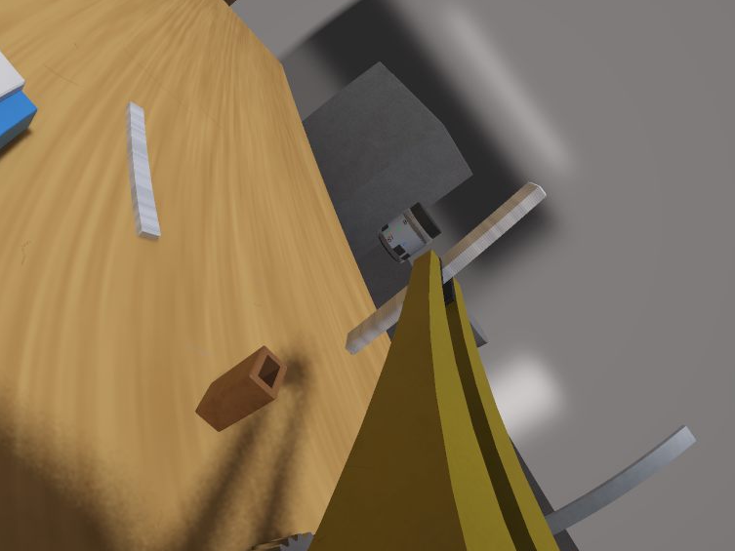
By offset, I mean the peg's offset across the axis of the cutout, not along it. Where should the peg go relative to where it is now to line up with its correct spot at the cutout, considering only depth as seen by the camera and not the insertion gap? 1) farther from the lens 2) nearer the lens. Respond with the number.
2
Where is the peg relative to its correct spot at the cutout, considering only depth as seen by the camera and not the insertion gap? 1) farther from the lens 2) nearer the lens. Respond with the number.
1
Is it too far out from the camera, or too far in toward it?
Too far out from the camera, 26 mm.
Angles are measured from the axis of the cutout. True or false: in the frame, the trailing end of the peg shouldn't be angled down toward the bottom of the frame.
False
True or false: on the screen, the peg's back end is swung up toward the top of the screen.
True
